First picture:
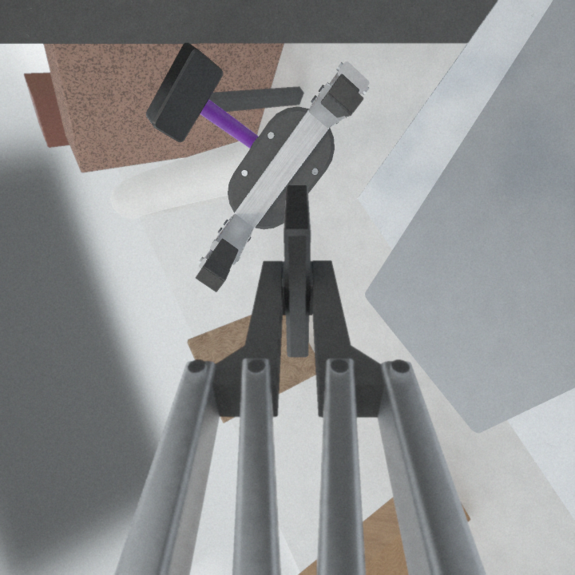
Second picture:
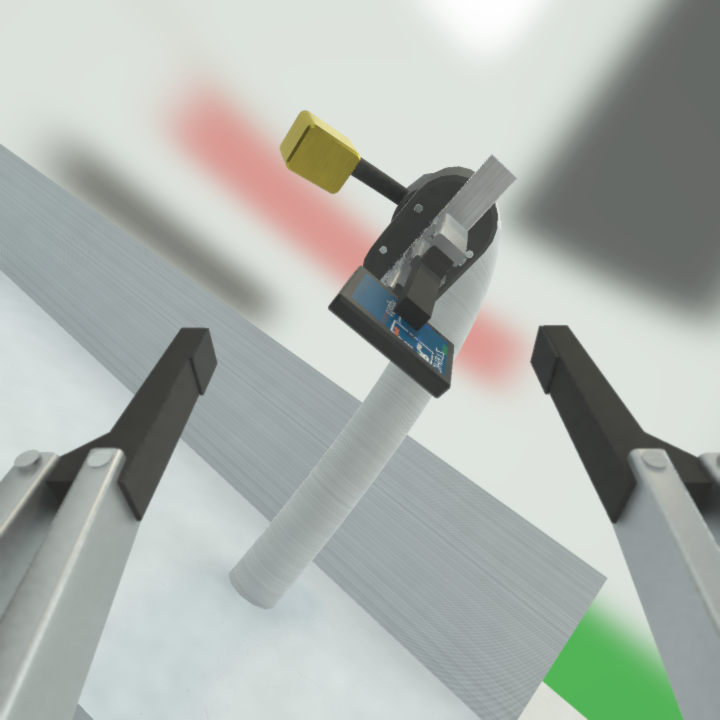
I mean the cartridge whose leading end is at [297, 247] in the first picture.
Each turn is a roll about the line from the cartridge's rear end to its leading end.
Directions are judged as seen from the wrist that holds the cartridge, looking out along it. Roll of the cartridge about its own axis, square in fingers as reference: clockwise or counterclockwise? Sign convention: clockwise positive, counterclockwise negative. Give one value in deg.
0
